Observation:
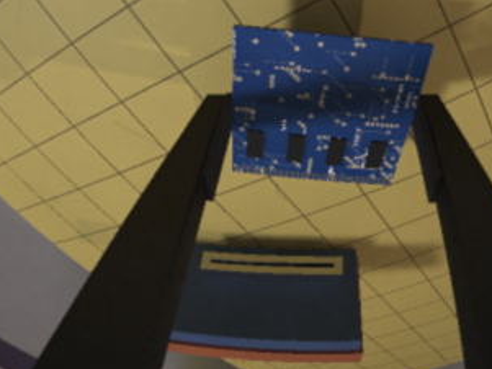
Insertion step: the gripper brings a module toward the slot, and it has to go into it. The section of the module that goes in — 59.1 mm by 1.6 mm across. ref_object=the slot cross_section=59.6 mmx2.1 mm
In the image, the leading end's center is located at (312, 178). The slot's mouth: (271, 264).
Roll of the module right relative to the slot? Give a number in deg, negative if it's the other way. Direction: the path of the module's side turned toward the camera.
-1.5
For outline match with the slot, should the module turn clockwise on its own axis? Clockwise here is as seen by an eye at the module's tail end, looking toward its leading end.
no
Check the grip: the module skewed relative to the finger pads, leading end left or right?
left
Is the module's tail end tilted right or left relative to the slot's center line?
right
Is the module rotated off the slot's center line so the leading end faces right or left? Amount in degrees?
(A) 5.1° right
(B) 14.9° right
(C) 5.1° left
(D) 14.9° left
C
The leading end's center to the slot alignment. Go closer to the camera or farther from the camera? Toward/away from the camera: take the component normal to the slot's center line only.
farther
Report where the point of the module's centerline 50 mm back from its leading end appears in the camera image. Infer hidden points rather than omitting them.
(330, 69)
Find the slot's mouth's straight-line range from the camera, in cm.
22.9 cm
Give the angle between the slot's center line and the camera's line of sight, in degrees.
32.5°
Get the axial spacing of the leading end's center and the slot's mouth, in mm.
67.6 mm
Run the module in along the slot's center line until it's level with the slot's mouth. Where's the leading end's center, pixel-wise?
(308, 272)
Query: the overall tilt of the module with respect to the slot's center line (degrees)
5.6°
